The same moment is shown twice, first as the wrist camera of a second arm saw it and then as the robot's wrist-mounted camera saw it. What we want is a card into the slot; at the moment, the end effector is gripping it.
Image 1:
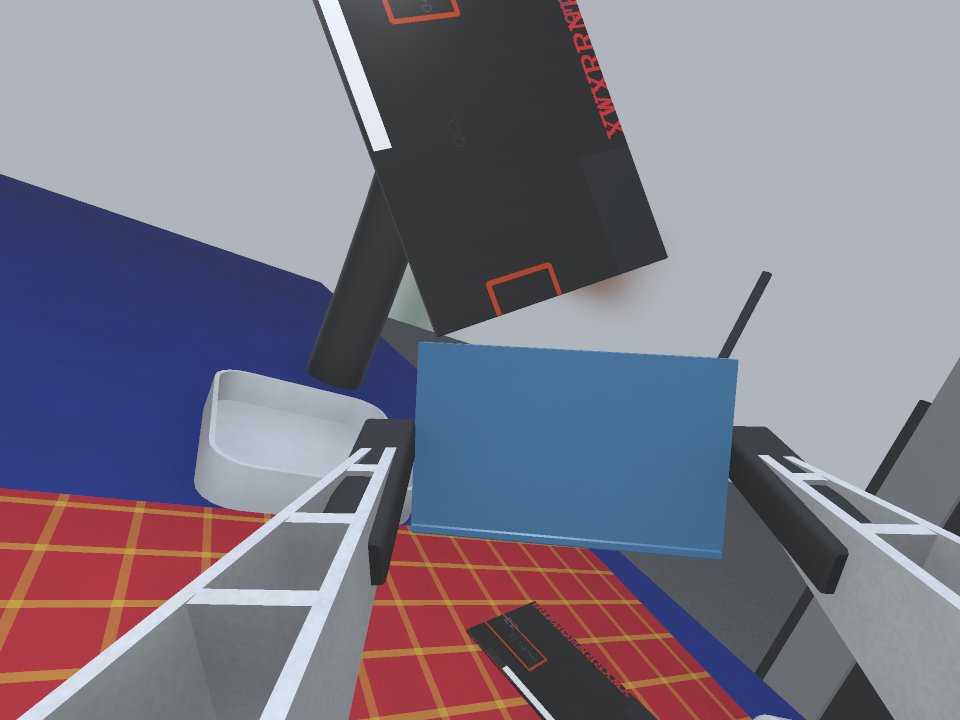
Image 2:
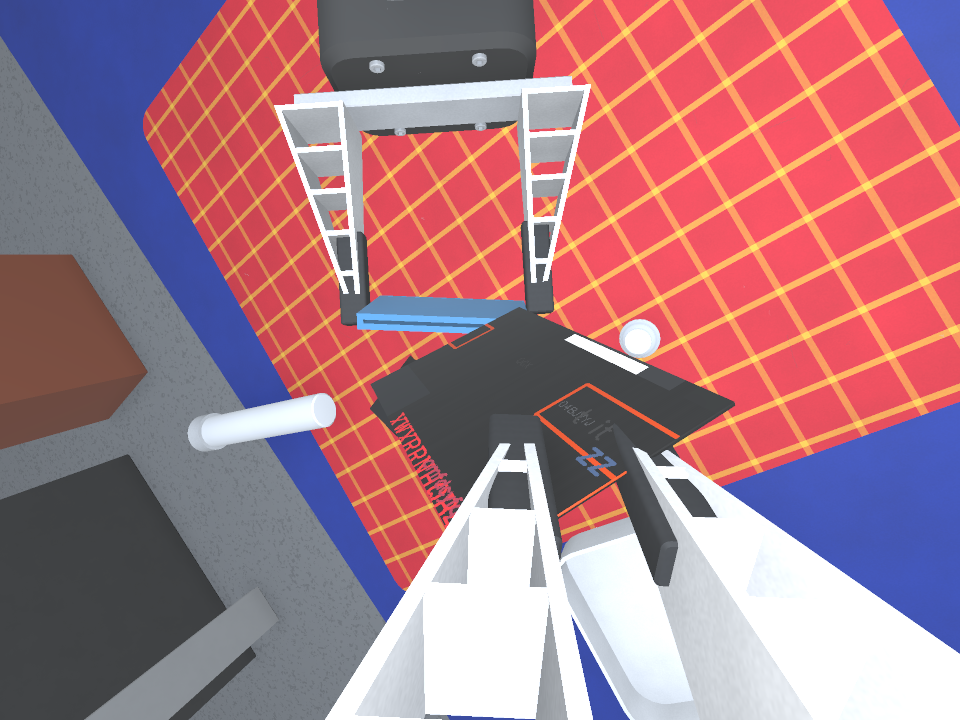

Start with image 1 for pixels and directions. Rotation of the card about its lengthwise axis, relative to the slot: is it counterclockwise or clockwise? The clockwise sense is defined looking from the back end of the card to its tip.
counterclockwise
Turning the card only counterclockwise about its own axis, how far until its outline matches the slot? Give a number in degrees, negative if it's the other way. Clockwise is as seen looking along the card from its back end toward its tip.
-24
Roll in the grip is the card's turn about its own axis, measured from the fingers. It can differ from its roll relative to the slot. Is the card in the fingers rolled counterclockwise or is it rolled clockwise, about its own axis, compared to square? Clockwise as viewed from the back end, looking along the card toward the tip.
counterclockwise
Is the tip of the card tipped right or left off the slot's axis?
right
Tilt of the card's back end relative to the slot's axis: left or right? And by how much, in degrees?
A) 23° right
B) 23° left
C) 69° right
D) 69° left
B
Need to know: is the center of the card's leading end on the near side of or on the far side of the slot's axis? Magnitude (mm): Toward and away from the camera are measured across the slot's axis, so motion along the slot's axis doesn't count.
4.0 mm to the far side
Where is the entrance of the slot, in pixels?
(572, 350)
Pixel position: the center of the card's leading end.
(561, 294)
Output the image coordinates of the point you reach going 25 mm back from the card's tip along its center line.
(518, 175)
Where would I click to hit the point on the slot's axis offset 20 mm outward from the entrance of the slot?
(579, 244)
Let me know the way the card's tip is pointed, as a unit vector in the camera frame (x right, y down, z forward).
[0.34, 0.94, 0.01]
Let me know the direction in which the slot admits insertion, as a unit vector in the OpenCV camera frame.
[-0.05, 1.00, 0.06]
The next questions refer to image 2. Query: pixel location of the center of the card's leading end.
(447, 345)
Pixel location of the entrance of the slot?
(443, 324)
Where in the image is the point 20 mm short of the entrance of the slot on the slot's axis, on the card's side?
(437, 339)
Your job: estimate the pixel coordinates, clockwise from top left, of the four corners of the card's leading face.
(374, 381), (515, 308), (516, 311), (375, 384)
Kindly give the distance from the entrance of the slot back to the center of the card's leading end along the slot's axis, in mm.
10.8
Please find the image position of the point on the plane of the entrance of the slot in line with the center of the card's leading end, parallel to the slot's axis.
(450, 336)
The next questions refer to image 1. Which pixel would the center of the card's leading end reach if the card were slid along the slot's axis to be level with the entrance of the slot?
(558, 348)
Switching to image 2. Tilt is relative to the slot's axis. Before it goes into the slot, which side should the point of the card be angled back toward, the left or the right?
It should be angled back toward the right.
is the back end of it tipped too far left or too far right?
right
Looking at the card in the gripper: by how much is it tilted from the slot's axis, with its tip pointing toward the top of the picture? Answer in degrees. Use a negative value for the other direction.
1
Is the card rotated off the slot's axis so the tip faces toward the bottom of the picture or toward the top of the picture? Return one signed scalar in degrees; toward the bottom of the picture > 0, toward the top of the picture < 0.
-1
